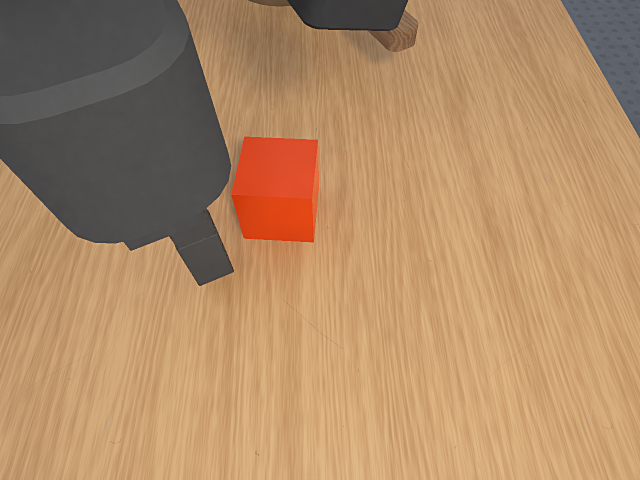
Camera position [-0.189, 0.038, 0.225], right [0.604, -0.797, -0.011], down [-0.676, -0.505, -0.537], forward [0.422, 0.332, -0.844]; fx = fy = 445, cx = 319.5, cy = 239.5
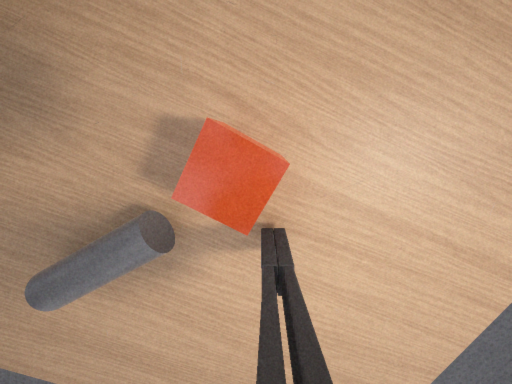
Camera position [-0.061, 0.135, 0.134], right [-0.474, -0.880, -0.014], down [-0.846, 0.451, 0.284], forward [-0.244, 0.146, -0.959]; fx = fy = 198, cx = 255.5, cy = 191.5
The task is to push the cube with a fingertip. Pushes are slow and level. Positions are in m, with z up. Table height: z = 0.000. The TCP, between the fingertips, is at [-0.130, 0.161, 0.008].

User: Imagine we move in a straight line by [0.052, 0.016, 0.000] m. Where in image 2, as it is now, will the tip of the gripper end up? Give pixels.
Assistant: [215, 188]

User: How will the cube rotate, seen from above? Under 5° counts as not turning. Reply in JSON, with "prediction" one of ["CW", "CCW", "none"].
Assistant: {"prediction": "CW"}

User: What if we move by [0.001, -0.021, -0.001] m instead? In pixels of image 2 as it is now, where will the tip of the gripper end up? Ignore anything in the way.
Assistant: [298, 226]

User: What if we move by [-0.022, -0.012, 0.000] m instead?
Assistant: [300, 257]
